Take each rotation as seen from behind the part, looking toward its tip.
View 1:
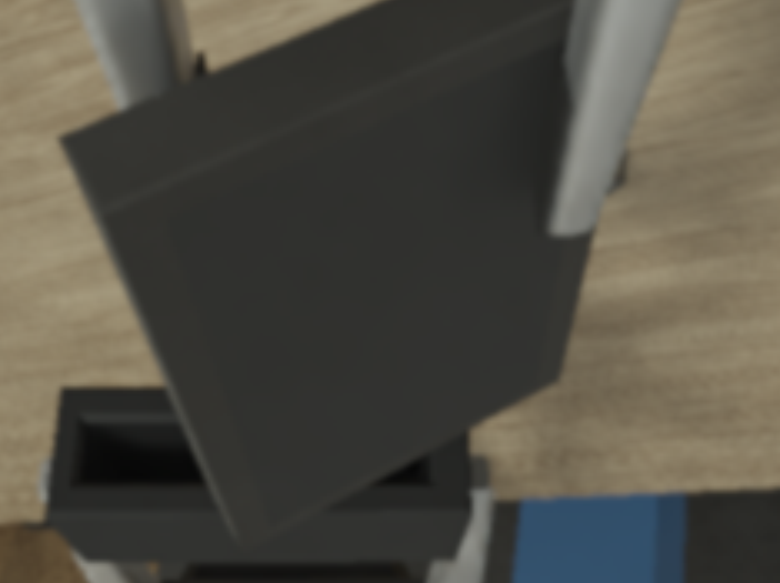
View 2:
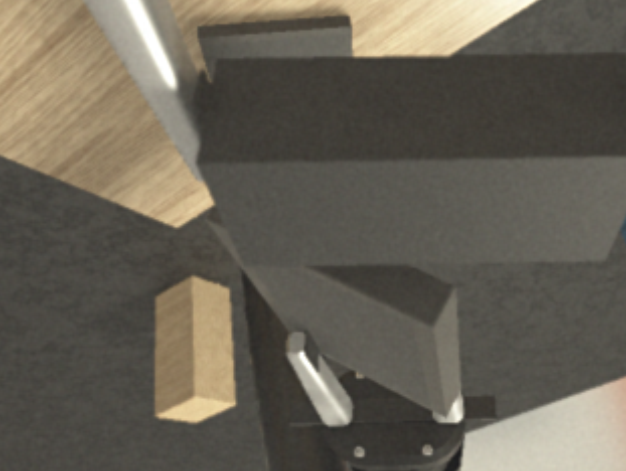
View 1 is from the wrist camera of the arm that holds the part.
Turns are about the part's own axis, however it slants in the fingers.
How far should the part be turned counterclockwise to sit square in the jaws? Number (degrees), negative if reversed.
-28.8
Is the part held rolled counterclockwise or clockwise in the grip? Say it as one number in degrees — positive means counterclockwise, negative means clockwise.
28.8
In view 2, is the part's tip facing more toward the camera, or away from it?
Toward
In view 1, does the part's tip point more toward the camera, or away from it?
Away
